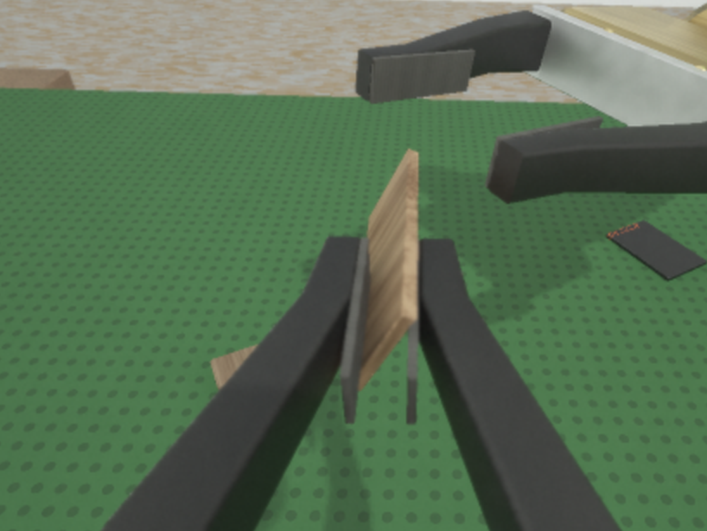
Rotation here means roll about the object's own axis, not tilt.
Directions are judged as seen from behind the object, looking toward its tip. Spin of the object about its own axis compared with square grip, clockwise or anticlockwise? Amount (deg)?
Clockwise, 27°
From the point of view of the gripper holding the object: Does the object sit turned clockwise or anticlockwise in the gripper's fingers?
Clockwise
